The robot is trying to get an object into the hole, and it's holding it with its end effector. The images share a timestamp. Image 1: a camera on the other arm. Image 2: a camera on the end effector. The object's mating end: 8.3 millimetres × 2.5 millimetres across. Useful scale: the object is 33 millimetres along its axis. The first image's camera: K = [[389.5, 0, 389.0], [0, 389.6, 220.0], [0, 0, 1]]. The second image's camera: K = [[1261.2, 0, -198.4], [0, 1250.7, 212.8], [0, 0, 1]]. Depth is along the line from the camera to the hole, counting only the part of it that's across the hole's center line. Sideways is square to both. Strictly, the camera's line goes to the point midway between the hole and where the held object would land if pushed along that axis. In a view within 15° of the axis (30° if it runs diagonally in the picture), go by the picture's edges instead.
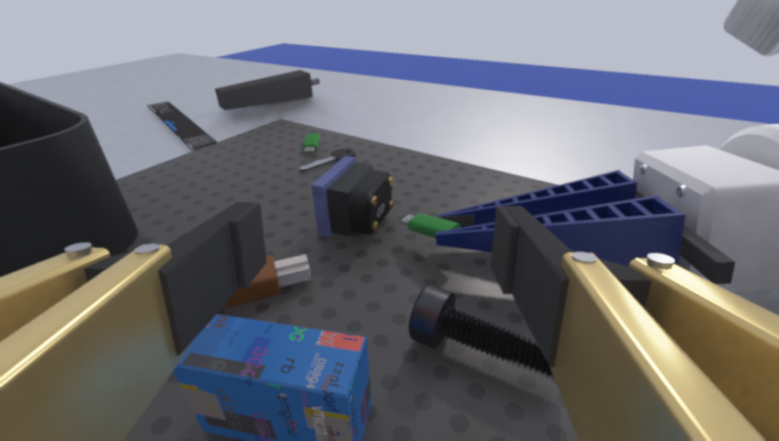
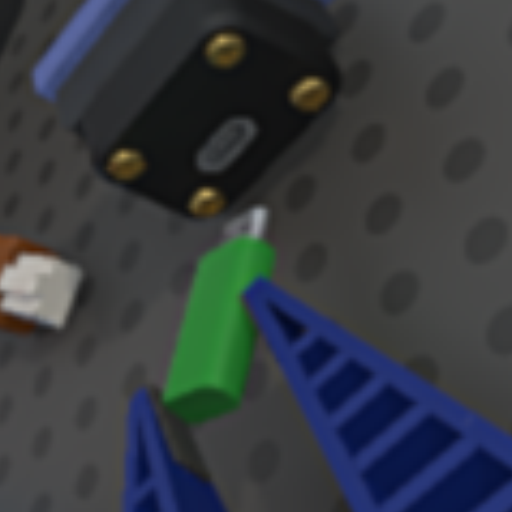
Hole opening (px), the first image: (380, 210)
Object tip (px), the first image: (405, 219)
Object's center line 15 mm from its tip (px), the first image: (426, 224)
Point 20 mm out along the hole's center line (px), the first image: (414, 216)
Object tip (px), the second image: (247, 219)
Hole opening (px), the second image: (225, 145)
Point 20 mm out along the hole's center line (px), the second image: (257, 225)
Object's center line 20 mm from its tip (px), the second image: (219, 328)
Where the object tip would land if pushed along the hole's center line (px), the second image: (223, 158)
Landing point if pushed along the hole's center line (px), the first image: (379, 214)
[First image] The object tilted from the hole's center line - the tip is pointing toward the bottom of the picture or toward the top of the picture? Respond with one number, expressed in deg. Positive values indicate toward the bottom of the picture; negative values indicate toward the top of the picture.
-4
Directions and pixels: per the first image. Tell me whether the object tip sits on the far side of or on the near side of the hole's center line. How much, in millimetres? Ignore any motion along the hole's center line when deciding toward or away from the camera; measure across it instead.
Near side, 1.1 mm
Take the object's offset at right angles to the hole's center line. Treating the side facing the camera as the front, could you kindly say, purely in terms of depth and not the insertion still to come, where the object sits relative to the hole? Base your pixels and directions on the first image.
In front of it
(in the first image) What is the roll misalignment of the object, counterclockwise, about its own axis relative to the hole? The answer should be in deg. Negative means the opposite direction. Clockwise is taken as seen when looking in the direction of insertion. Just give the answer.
0
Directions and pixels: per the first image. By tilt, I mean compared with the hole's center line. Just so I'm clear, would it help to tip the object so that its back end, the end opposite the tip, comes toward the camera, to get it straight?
No
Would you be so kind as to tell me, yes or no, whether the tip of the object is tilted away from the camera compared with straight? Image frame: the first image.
Yes
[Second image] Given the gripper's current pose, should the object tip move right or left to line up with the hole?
Right
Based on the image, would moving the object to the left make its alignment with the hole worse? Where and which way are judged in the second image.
Yes
